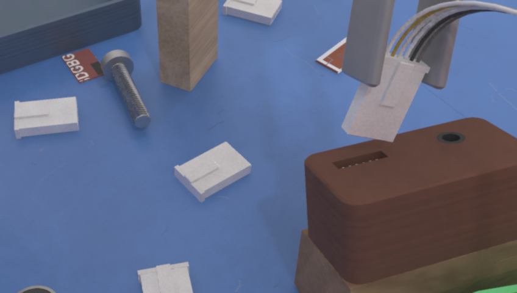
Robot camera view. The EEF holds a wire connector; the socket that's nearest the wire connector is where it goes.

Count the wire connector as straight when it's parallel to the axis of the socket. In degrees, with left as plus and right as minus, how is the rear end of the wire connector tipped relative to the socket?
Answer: -24°

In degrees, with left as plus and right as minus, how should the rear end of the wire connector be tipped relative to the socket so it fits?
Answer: +24°

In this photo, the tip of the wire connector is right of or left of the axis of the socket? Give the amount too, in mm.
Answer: 2 mm right

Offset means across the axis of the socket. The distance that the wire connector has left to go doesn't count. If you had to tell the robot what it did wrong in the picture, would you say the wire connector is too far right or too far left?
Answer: I'd say it's too far right.

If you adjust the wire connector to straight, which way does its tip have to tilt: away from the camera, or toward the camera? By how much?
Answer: Away from the camera, 4 degrees

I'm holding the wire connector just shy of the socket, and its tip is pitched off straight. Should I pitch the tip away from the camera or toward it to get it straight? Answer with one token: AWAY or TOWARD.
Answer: AWAY

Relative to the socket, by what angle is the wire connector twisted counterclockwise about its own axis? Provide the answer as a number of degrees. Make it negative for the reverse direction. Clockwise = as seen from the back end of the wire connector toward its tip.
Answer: 1

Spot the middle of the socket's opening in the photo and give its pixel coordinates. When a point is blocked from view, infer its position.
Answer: x=360, y=159

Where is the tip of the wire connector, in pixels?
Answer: x=366, y=135

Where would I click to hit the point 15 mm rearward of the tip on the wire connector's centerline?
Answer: x=385, y=94

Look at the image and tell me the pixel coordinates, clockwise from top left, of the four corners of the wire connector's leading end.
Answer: x=340, y=127, x=385, y=135, x=392, y=142, x=347, y=134

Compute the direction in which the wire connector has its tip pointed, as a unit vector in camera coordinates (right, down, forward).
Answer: [-0.33, 0.85, 0.40]

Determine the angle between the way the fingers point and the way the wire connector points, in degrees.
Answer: 14

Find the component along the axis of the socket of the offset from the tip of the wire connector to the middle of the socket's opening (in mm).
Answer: 8

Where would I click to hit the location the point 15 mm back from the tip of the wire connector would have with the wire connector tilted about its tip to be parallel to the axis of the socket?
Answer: x=366, y=92

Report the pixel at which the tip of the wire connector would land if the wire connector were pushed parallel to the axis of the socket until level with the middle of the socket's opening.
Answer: x=367, y=157

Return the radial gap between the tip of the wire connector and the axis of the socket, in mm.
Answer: 3
